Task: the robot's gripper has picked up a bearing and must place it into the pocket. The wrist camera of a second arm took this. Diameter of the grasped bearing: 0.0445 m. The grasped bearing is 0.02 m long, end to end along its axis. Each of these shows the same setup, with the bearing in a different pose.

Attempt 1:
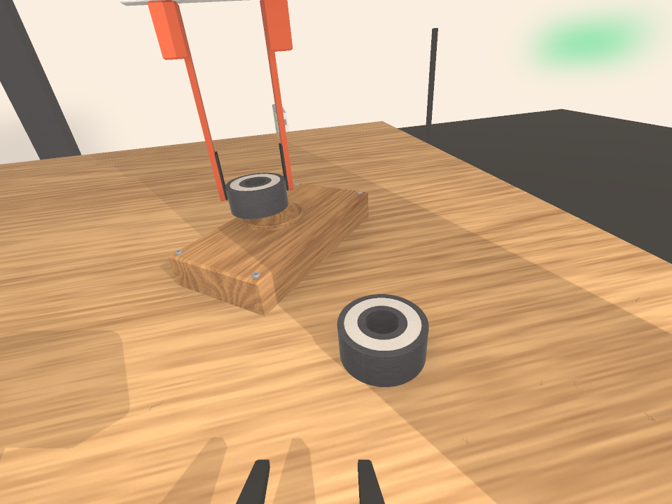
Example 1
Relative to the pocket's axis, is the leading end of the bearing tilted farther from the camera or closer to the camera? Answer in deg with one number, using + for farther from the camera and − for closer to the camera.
0.0

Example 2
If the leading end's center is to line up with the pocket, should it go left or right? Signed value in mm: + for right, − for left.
+9.3
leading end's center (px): (260, 206)
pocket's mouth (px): (273, 212)
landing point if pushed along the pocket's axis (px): (261, 213)

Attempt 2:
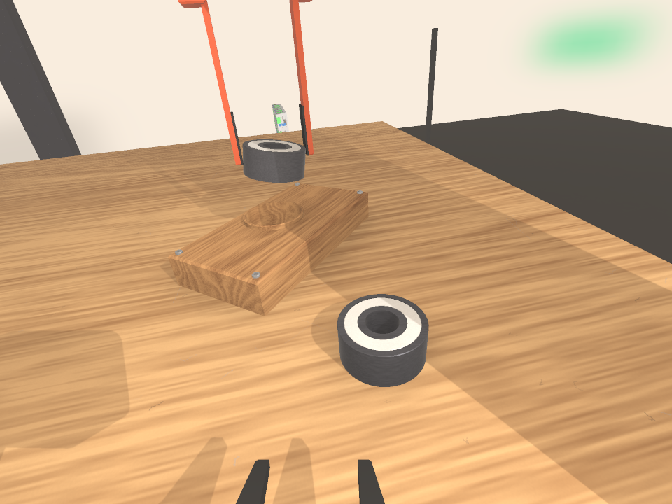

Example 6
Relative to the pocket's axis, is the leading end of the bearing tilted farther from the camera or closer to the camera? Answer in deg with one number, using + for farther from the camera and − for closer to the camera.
-0.4

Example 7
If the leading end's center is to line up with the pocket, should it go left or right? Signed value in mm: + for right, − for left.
-5.7
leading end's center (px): (274, 173)
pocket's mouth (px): (273, 212)
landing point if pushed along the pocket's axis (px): (280, 212)

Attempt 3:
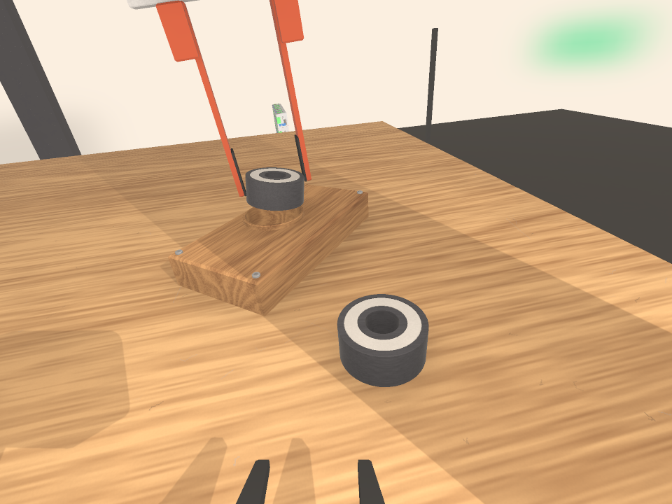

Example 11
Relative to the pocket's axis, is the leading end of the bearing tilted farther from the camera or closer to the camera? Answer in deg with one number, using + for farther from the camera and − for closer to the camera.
-0.4

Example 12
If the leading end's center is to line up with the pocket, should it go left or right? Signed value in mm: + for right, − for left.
-3.2
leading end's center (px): (275, 200)
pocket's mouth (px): (273, 212)
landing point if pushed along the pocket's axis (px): (277, 210)

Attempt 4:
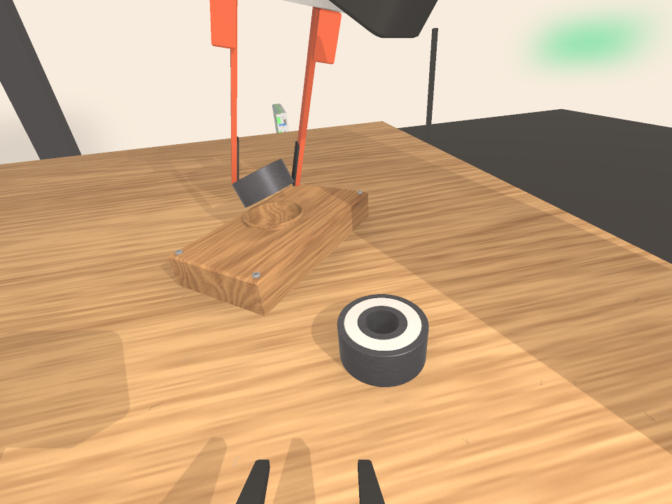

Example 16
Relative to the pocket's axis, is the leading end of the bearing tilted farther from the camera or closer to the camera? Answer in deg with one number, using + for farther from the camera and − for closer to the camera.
-17.7

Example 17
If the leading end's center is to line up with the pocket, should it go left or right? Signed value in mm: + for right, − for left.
+0.4
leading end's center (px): (269, 194)
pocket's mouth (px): (273, 212)
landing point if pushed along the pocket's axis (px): (272, 207)

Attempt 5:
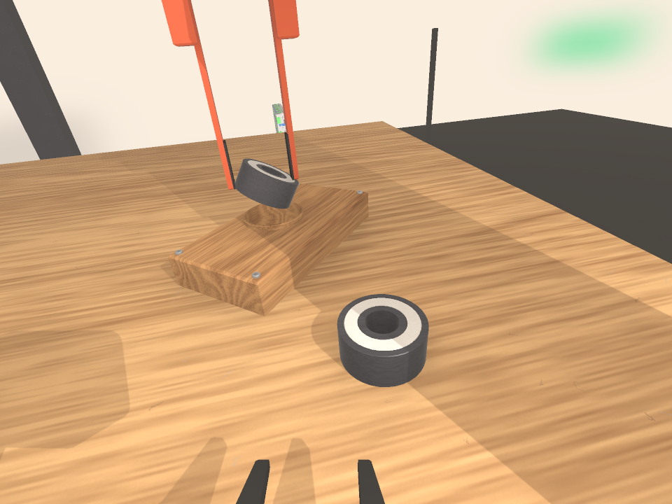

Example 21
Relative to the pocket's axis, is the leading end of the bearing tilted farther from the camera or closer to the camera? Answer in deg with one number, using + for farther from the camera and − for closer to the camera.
-2.4

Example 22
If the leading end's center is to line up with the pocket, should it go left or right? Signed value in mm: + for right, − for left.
+5.9
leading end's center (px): (262, 195)
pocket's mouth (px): (273, 212)
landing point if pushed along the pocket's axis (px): (265, 212)
